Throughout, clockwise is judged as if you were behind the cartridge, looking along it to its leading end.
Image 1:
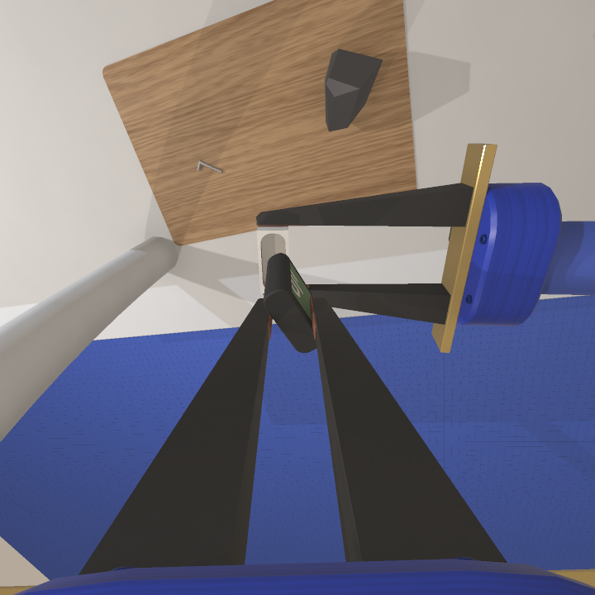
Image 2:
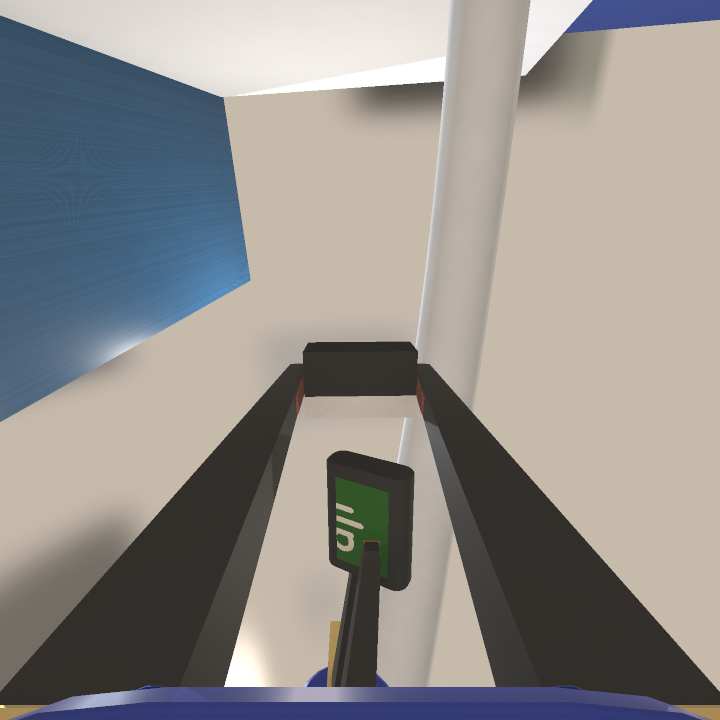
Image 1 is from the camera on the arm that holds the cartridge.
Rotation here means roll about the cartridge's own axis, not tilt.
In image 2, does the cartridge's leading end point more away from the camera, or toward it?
toward
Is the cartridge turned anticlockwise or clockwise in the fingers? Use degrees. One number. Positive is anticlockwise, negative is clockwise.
30
